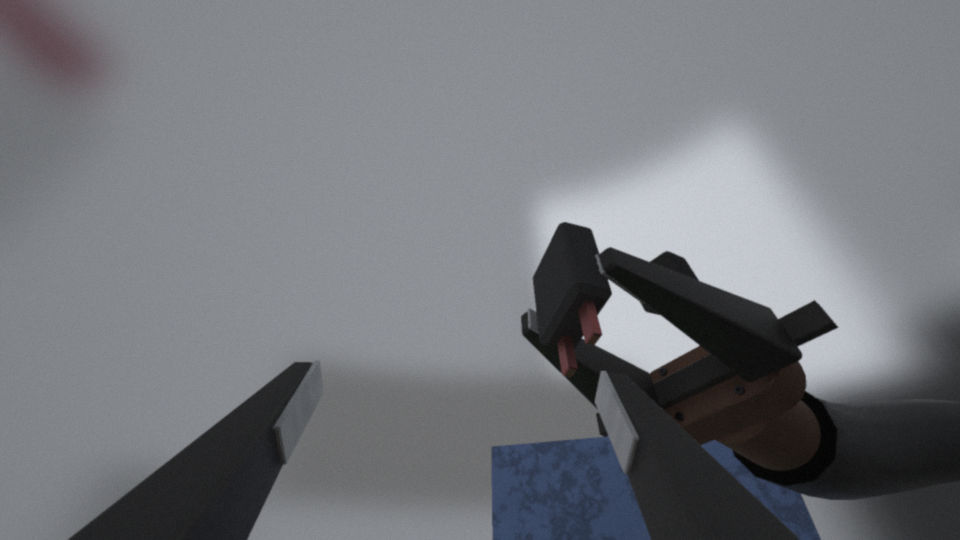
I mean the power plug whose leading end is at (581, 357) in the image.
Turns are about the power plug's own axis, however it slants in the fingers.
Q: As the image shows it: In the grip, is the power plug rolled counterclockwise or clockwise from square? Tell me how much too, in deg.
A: Counterclockwise, 22°
